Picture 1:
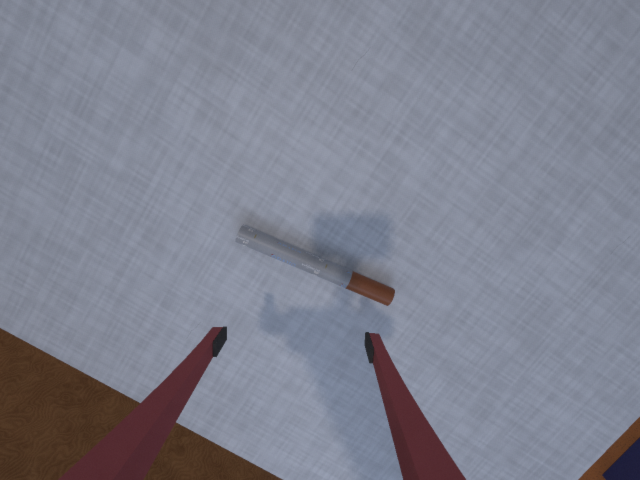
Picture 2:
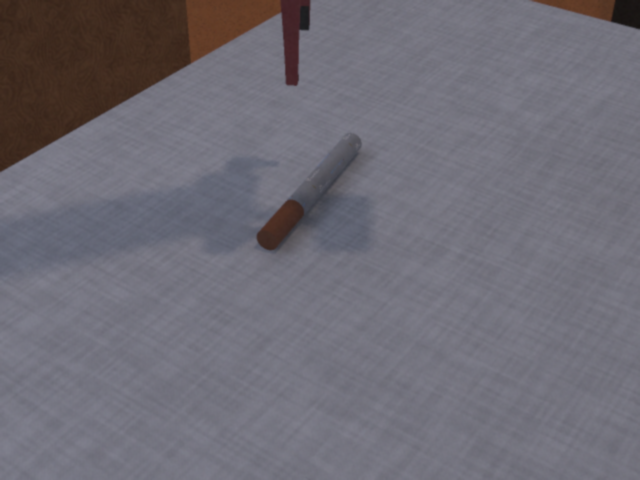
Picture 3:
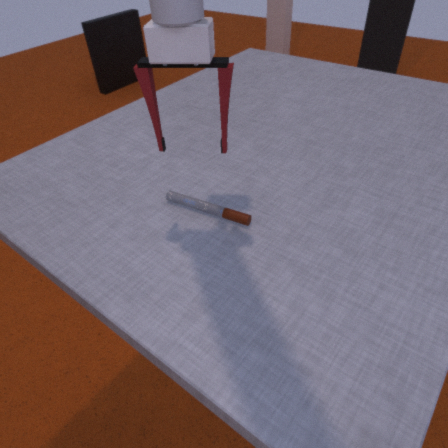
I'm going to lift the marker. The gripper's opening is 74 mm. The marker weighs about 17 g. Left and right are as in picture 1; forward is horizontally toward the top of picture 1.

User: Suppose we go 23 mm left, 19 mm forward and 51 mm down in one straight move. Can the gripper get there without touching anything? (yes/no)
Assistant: yes
